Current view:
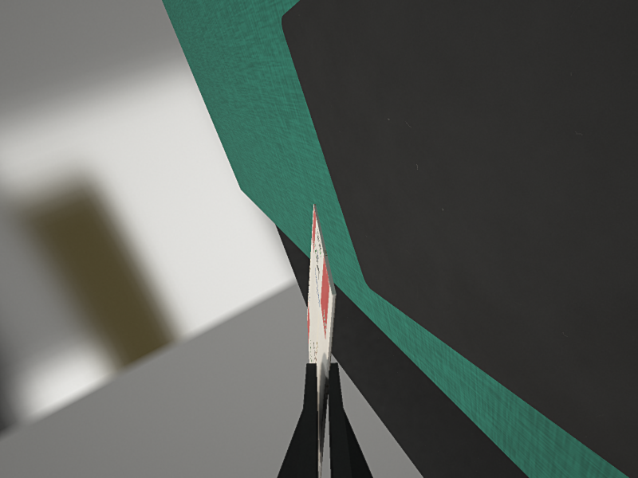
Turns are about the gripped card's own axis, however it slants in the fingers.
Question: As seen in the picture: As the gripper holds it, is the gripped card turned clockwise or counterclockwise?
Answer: Clockwise
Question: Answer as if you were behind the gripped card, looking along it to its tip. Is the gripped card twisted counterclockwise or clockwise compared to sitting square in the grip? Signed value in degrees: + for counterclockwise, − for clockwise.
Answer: -5
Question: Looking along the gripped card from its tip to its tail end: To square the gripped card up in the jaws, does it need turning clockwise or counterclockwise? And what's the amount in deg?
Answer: Clockwise, 5°
